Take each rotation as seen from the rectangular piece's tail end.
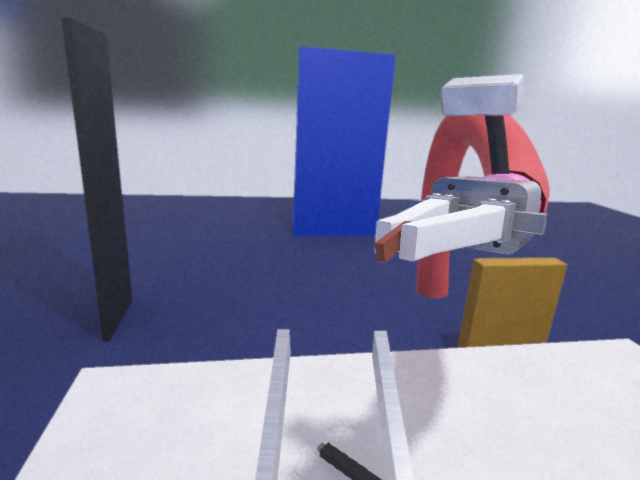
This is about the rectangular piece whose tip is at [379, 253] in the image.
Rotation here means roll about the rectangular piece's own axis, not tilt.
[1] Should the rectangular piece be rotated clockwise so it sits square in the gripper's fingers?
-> no
